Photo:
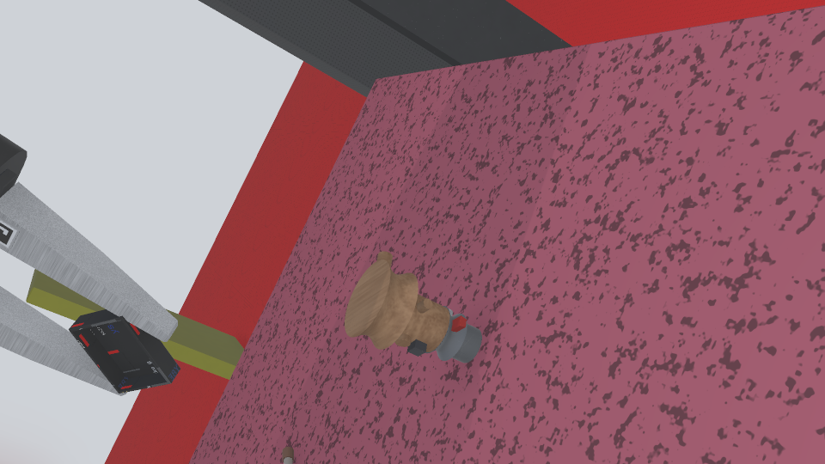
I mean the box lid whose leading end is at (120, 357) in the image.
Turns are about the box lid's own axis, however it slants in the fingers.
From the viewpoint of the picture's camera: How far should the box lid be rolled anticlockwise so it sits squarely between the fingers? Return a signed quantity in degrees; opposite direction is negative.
+30
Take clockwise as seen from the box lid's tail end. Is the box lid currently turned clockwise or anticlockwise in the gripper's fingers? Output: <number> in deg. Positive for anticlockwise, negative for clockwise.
+30
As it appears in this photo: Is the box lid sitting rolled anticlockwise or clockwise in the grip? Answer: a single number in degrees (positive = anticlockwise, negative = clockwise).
-30
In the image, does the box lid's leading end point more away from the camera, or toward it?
Toward
